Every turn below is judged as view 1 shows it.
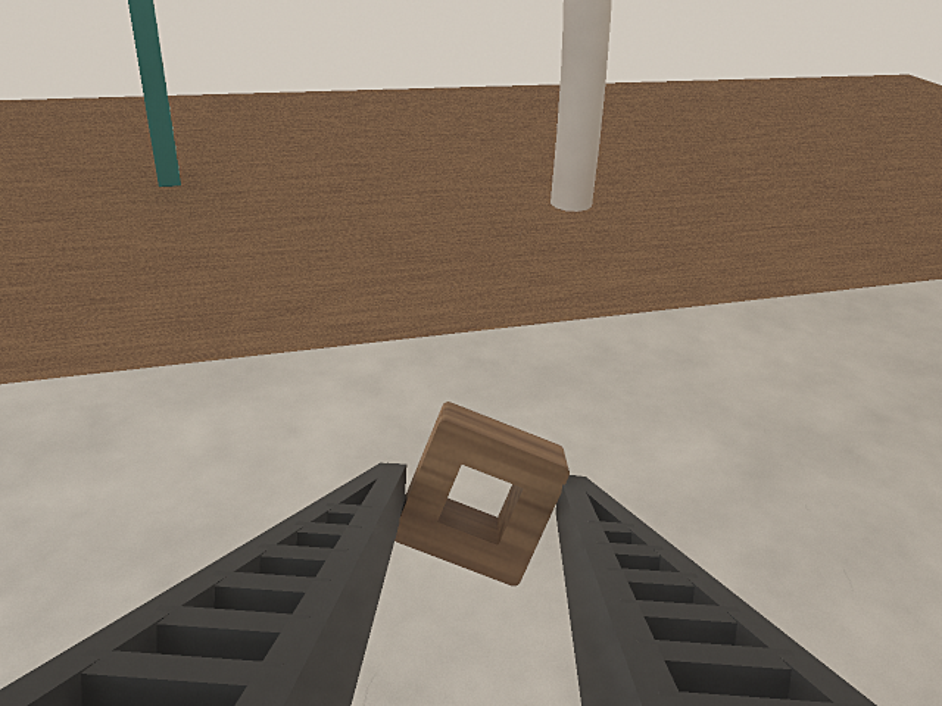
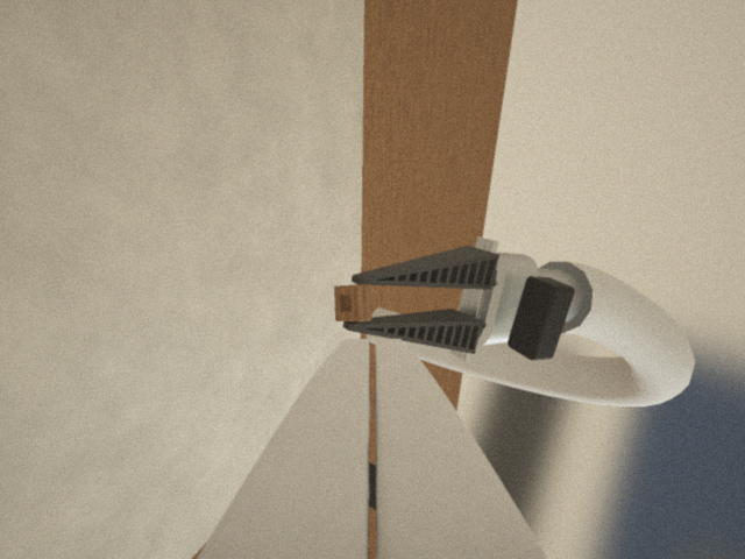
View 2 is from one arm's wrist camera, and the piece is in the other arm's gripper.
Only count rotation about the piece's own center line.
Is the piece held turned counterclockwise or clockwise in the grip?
clockwise

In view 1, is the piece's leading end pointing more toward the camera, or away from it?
away
